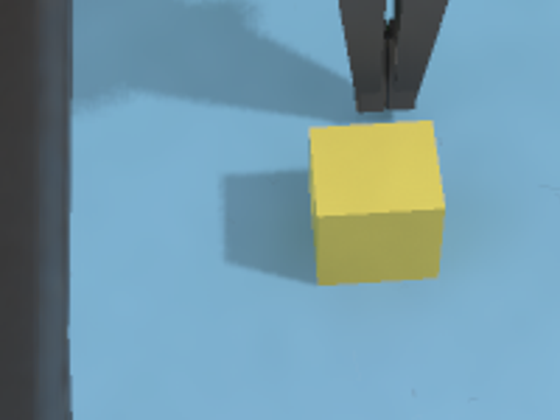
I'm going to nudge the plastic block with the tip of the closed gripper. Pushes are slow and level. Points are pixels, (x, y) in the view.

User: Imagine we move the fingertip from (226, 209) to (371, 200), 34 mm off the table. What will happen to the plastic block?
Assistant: It slides, and turns counterclockwise by about 25° (seen from above).
